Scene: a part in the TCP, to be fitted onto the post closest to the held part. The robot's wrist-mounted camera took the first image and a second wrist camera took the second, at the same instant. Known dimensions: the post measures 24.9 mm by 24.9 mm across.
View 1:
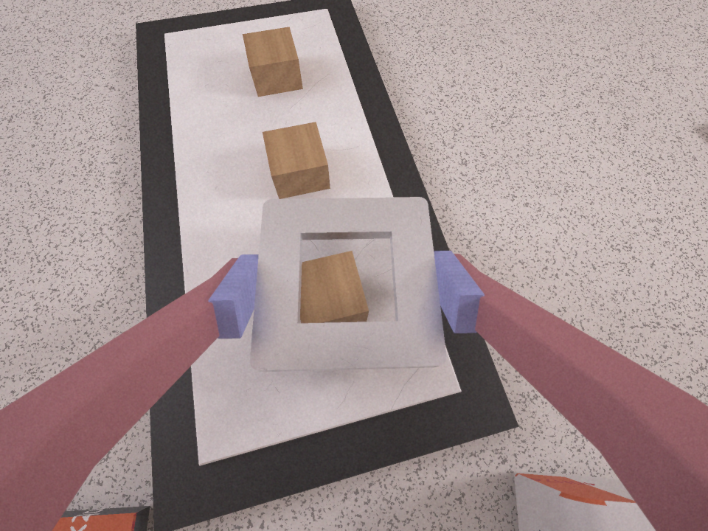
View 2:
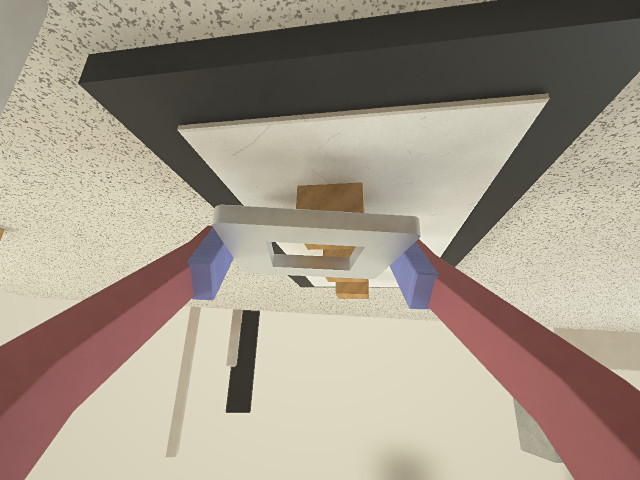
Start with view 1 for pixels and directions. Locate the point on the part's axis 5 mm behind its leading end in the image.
[347, 275]
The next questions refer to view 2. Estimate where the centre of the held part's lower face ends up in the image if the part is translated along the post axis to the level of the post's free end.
[314, 240]
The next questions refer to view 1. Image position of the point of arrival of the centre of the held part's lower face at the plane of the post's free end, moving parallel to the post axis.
[347, 281]
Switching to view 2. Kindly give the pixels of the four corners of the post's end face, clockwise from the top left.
[294, 229], [363, 227], [364, 248], [307, 249]
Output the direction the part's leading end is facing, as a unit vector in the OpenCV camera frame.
[0.03, -0.94, 0.33]
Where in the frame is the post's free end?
[332, 239]
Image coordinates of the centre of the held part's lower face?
[314, 243]
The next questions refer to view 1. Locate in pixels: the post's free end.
[328, 287]
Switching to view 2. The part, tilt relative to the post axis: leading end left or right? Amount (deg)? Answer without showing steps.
0.0°
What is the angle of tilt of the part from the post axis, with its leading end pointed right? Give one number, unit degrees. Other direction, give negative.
0.0
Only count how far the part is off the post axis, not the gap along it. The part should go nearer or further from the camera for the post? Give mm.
Nearer, 2 mm.
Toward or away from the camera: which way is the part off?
Away from the camera
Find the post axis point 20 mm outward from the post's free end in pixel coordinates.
[331, 289]
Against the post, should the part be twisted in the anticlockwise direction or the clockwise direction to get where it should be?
anticlockwise
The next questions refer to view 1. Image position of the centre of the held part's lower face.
[347, 280]
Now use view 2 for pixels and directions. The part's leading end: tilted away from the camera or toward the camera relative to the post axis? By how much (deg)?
0.0°
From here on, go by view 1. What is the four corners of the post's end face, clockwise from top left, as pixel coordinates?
[289, 265], [352, 250], [369, 310], [301, 327]
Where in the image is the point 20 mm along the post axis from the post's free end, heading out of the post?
[324, 267]
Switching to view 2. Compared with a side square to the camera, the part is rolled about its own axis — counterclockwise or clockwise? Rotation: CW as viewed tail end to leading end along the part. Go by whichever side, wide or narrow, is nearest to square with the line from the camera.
clockwise
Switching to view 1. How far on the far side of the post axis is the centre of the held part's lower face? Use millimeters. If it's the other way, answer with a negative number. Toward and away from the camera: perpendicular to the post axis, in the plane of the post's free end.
1
